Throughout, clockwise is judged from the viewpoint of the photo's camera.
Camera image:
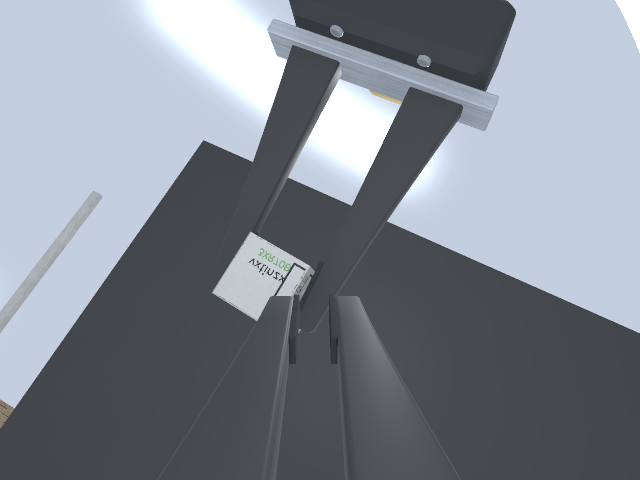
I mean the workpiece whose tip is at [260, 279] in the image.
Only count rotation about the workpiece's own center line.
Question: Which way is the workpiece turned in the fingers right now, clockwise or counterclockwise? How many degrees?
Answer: clockwise, 5°
